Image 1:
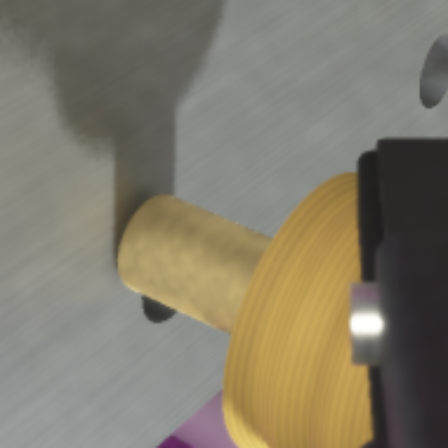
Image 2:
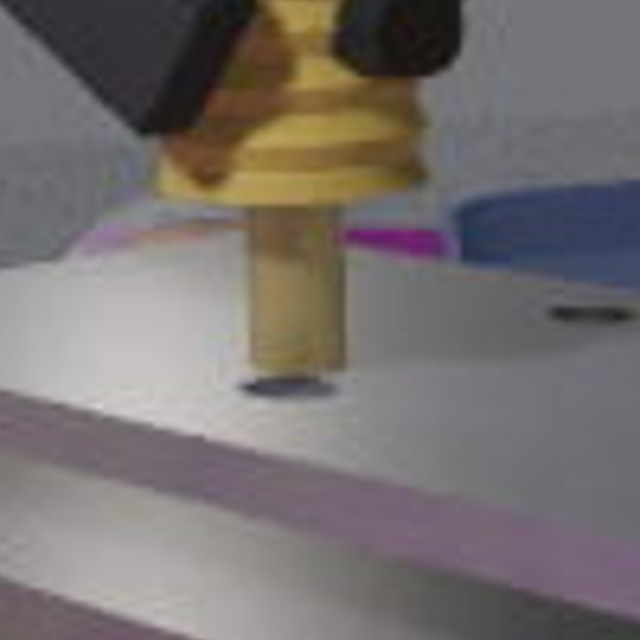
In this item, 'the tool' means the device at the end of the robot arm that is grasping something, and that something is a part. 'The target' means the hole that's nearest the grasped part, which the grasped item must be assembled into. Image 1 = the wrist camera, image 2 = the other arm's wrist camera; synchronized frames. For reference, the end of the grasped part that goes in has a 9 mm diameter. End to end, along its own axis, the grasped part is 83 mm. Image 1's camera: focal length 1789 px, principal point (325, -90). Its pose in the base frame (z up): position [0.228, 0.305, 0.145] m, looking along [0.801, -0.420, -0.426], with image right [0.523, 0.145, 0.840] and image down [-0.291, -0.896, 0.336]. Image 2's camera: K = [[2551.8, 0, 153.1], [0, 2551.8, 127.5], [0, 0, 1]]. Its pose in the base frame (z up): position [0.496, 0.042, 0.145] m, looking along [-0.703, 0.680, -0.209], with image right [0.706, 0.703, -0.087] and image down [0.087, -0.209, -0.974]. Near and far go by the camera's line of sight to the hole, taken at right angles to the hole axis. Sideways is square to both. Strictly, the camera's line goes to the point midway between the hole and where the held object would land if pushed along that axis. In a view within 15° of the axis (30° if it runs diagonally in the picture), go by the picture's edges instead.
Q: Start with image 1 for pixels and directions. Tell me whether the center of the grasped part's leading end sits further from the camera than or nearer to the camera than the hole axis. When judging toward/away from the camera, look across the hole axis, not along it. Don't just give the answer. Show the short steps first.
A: Image 1: tip at (147, 239), hole at (171, 275)
Image 2: tip at (298, 366), hole at (288, 388)
Let g be the gap along the axis, d the offset away from image 1's camera, and s the offset downward in image 1
s ≈ -2.2 mm
In image 1 it looks -3.3 mm out along the axis: 0.87 g + 0.49 d = -3.3
In image 2 it looks 2.0 mm out along the axis: 0.97 g - 0.22 d - 0.04 s = 2.0
Solving: g = 0.3 mm, d = -7.3 mm
=> Nearer

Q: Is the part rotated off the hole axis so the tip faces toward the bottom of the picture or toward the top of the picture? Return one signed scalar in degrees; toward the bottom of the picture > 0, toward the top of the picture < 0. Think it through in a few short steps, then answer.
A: Tip at (147, 239)
20 mm back along its center line: (333, 322)
If it were straight, that would be at (336, 313)
The difference has a component of 9.7 px toward the bottom of the picture
At about 12.02 px/mm, that's 9.7 / 12.02 = 0.8 mm
Its back end leans asin(0.8 / 20) = 2° that way, so its tip points toward the top of the picture
=> -2

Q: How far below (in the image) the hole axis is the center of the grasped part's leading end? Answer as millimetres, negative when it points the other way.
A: -2.2

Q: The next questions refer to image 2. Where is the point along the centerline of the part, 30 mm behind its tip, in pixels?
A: (287, 44)

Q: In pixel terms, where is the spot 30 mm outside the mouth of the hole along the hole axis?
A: (290, 55)

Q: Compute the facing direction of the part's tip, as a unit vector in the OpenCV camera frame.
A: [0.04, 0.99, 0.14]

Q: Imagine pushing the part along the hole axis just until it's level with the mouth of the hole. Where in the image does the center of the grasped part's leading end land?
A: (298, 369)

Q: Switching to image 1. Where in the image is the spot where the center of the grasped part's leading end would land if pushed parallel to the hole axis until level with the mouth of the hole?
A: (144, 238)
